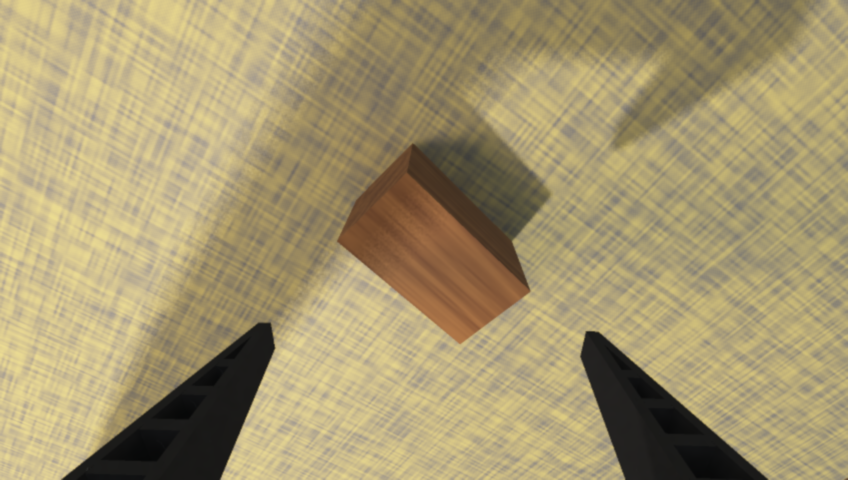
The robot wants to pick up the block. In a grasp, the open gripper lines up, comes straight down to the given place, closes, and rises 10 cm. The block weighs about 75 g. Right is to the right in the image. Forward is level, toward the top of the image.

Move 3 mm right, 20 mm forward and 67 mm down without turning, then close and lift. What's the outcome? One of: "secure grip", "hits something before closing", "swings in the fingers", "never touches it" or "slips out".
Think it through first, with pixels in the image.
Open fingertips: (324, 202) and (548, 207)
Their height above the table: 16 mm
Way in: clear.
The fingers overlap it by 30 mm from their tips.
Width at the pads: 57 mm
Once gripped, the pads press on it about 15° from head-on.
Weight: about 75 g
Center of mass: (435, 241), 19 mm horizontally from the middle of where it's gripped
The pads can hold that.
Answer: secure grip

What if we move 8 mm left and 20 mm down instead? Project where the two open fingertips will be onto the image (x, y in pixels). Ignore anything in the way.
(269, 299) and (541, 306)

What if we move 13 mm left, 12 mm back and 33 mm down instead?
(275, 307) and (519, 313)

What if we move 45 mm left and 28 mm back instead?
(158, 398) and (439, 406)

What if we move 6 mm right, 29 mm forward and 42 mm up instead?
(212, 354) and (705, 368)

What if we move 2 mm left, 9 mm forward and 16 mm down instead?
(280, 285) and (567, 292)

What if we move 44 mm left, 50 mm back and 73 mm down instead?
(253, 321) and (440, 326)

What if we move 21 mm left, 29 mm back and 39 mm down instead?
(266, 330) and (493, 336)

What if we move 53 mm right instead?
(438, 338) and (752, 346)
